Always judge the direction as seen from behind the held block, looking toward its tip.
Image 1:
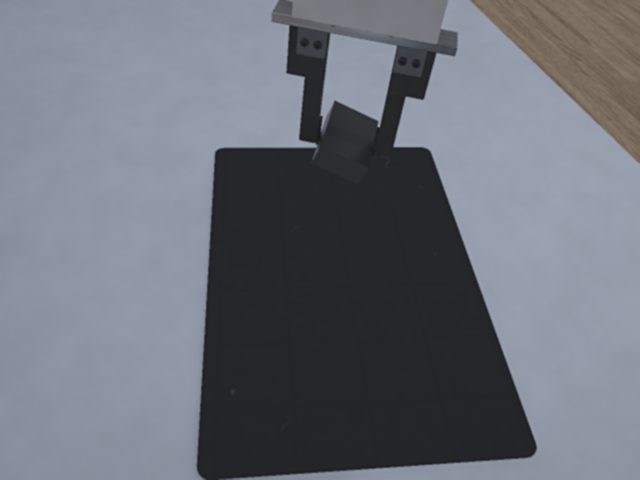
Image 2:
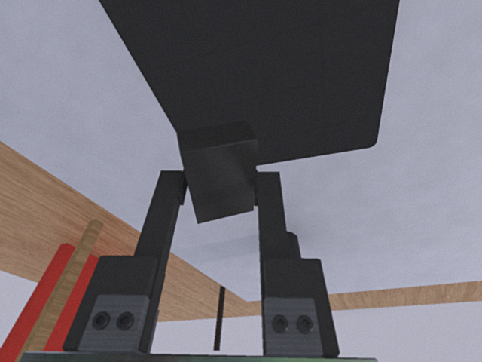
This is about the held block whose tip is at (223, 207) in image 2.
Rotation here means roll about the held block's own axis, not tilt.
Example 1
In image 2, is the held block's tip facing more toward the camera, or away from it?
away
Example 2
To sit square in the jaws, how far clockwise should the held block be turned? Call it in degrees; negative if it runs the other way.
17
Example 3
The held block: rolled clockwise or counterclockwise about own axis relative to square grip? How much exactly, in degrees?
counterclockwise, 17°
